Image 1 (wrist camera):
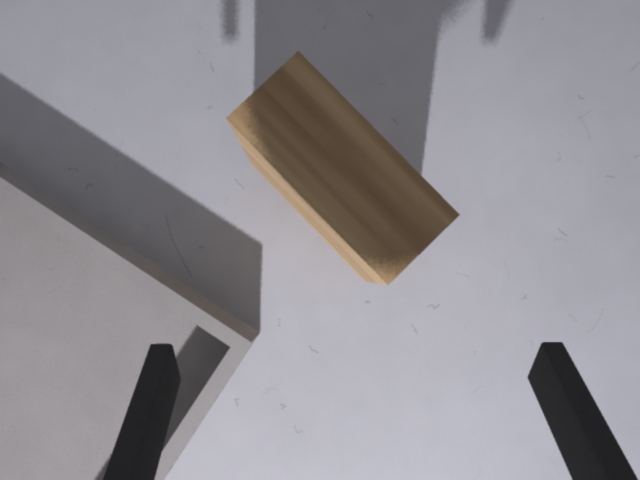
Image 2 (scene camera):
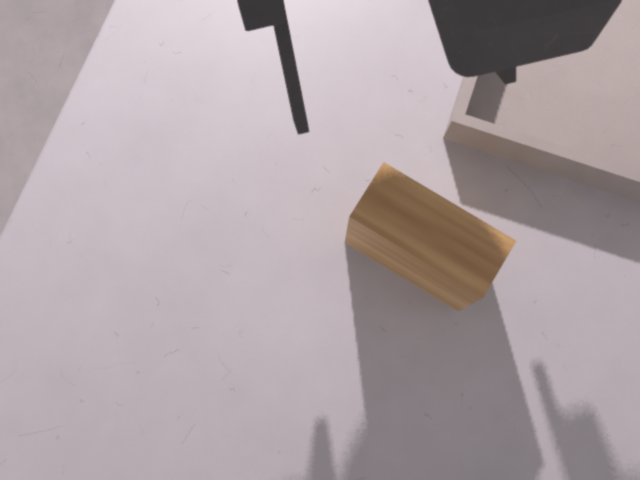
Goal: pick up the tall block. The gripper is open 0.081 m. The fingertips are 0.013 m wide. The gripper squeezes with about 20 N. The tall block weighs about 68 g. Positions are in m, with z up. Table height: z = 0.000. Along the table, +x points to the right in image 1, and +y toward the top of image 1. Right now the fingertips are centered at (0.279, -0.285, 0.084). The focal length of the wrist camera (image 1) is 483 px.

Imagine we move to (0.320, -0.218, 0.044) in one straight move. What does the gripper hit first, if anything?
The tall block

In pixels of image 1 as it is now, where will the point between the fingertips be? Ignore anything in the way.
(472, 126)

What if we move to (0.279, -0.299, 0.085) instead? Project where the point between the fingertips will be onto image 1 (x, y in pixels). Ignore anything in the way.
(357, 428)
